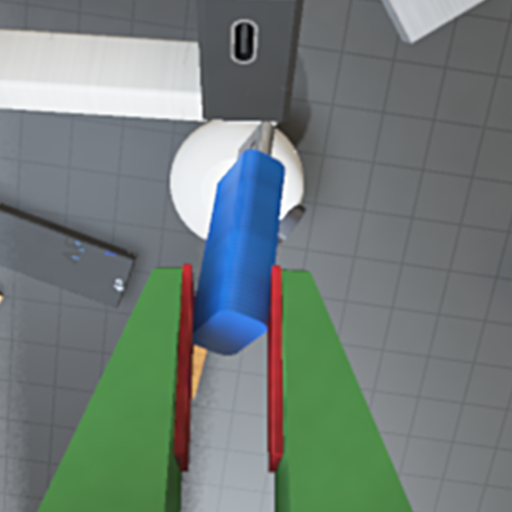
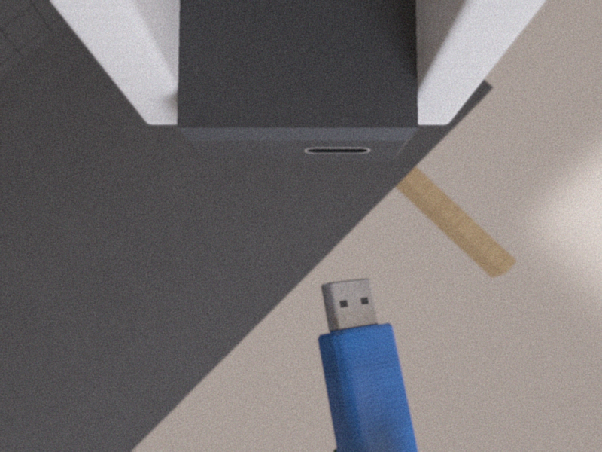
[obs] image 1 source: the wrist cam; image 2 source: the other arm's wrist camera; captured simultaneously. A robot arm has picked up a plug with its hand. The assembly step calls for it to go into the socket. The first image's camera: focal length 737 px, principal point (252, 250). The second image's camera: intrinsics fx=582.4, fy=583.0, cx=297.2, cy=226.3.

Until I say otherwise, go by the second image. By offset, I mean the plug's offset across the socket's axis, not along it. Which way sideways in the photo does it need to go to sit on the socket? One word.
left

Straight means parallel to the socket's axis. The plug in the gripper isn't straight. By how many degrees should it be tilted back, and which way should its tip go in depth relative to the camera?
6°, tip toward the camera

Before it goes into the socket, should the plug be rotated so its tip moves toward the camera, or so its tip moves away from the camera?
It should be rotated so its tip moves toward the camera.

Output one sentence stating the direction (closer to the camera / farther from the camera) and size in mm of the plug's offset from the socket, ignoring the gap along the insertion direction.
The plug is 2.0 mm farther from the camera.

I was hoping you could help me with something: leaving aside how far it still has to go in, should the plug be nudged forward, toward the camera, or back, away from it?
forward

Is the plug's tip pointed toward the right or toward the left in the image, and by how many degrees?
Toward the left, 10°
